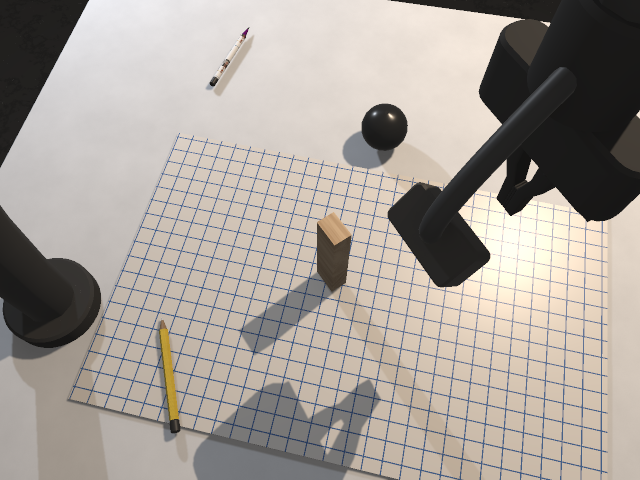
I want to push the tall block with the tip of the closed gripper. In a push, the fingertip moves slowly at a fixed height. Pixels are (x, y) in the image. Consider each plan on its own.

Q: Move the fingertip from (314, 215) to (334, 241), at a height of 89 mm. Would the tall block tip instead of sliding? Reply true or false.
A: true

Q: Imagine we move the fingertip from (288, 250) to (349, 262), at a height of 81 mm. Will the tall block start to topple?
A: Yes

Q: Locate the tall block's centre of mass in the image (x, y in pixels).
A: (332, 255)
